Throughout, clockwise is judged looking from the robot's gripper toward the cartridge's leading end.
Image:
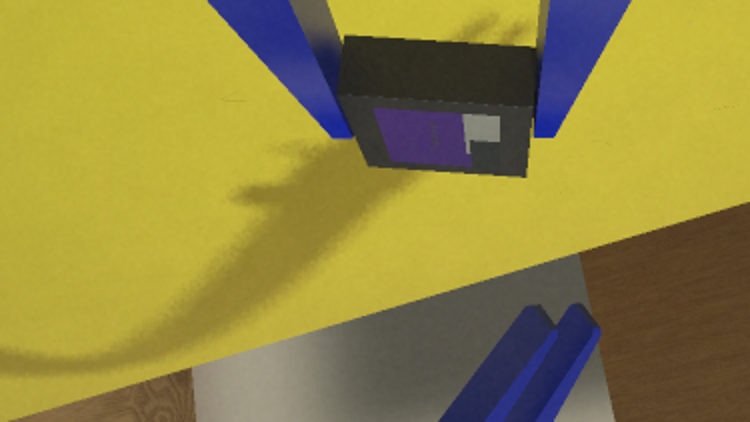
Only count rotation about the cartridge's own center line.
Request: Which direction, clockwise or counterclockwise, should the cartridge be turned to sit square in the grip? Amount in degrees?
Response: counterclockwise, 4 deg
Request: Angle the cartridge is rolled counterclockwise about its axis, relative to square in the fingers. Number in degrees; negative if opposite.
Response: -4
